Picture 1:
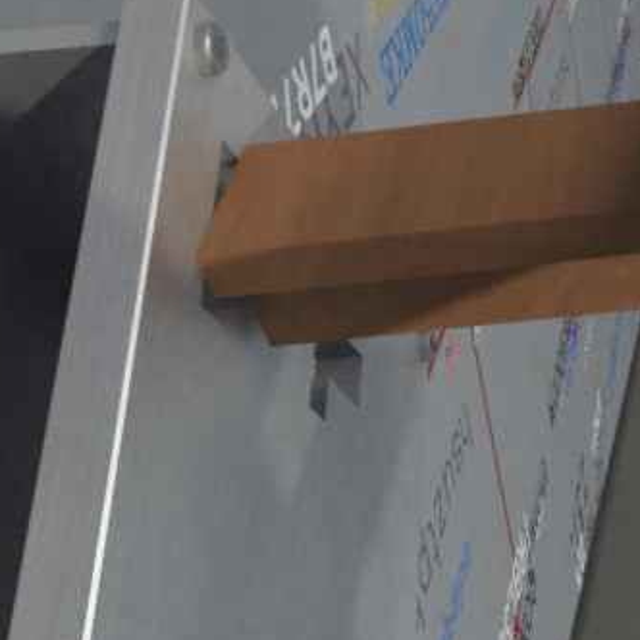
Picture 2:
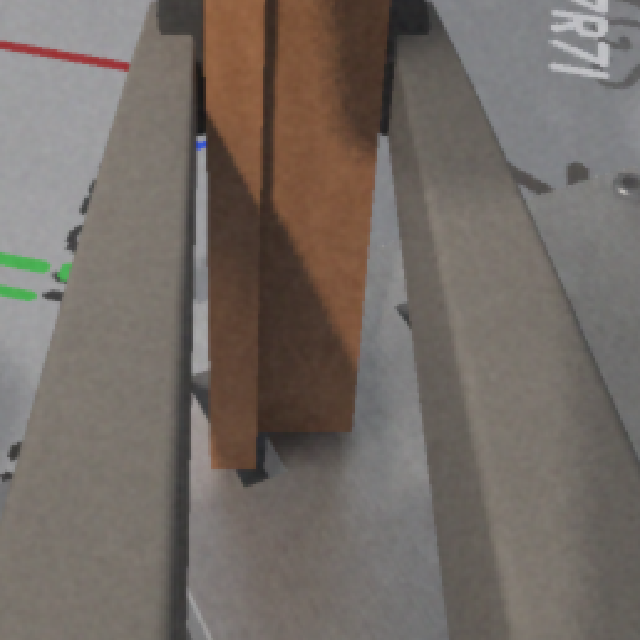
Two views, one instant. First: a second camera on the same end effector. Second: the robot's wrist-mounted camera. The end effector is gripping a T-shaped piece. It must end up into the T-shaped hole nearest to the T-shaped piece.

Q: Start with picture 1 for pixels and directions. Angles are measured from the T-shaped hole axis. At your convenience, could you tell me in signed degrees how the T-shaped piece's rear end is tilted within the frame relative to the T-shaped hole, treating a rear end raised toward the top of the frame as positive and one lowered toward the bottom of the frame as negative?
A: +2°
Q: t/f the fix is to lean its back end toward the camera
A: false
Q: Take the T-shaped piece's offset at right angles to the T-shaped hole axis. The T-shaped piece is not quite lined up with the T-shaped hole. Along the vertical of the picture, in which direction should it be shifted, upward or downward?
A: Upward
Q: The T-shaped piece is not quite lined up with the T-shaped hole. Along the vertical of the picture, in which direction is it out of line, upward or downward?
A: Downward
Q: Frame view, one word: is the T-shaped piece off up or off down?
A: down
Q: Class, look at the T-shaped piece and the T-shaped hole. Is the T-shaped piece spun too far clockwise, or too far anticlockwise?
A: clockwise
